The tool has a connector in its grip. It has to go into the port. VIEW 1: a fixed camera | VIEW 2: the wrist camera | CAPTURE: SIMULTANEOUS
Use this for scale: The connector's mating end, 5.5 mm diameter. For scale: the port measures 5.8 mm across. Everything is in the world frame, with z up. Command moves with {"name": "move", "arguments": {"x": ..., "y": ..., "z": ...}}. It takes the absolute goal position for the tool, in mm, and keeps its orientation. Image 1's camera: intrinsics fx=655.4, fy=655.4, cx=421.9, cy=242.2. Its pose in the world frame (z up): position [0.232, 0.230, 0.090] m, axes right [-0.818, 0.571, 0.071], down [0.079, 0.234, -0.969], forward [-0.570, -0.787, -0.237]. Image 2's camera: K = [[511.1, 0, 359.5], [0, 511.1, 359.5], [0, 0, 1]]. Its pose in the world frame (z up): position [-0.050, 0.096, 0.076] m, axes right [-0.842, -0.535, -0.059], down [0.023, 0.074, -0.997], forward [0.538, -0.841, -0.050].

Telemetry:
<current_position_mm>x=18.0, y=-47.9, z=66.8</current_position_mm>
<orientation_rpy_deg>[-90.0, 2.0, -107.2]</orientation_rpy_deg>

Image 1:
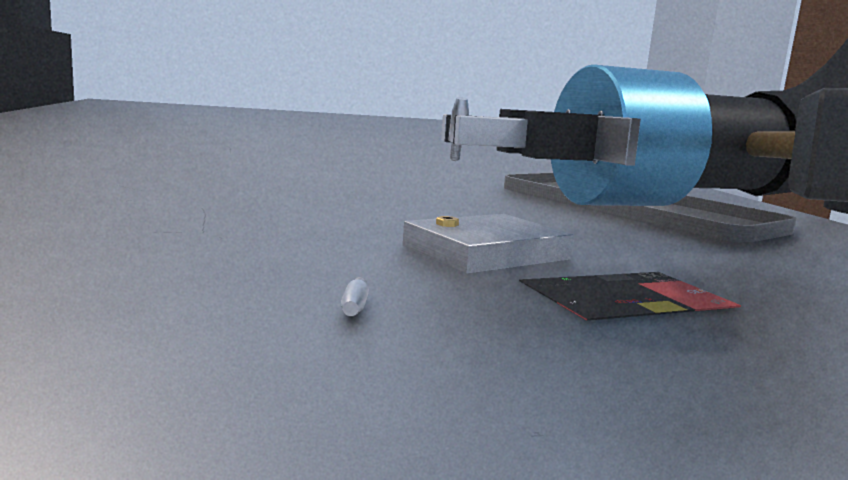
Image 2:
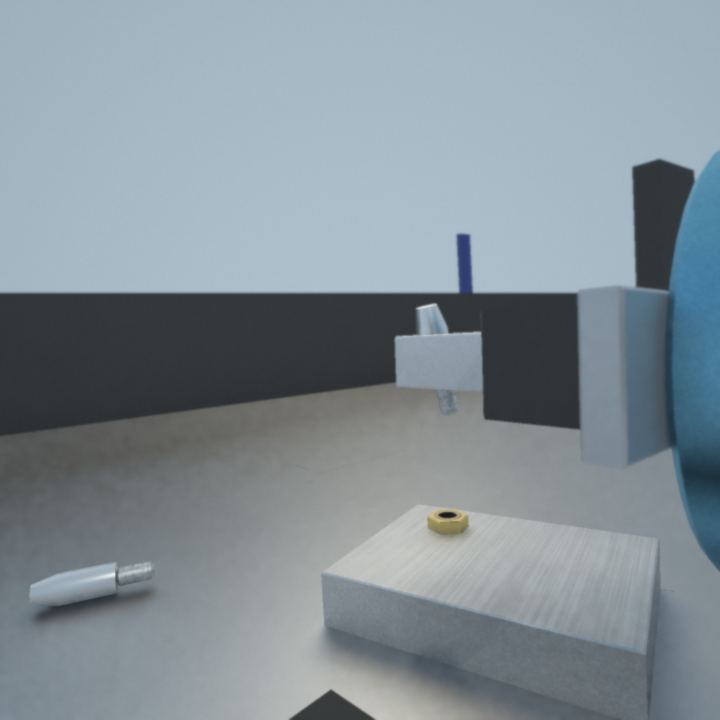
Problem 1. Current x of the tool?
18.0
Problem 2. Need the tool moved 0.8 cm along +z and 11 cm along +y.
{"name": "move", "arguments": {"x": 18.0, "y": 62.1, "z": 74.8}}
